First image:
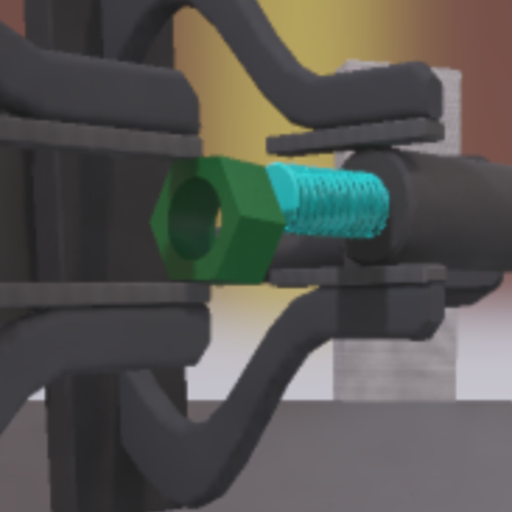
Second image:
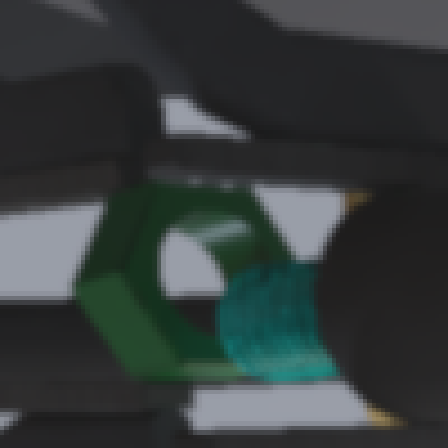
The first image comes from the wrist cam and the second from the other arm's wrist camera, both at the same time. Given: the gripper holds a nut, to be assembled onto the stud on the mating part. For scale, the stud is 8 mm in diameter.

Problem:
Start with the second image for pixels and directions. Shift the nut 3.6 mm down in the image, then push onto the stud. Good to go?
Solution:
Not yet. Tilt the nut's back end 5 deg up in the image, pivoting on its leading end. Then make that move, and push it straight on.

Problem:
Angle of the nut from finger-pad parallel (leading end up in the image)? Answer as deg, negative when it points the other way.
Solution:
+6
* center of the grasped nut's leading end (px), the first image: (242, 227)
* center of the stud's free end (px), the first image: (273, 197)
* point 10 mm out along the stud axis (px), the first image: (202, 190)
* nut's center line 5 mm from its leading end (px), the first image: (206, 221)
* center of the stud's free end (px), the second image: (265, 323)
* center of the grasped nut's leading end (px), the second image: (220, 275)
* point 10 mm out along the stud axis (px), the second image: (182, 331)
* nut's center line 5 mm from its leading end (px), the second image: (182, 286)
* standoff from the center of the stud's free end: 4.7 mm
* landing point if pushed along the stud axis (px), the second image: (259, 270)
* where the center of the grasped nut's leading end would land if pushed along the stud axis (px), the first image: (274, 229)

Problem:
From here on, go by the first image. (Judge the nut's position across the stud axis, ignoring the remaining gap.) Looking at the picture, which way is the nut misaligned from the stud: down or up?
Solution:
Down

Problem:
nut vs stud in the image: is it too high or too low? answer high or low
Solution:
low
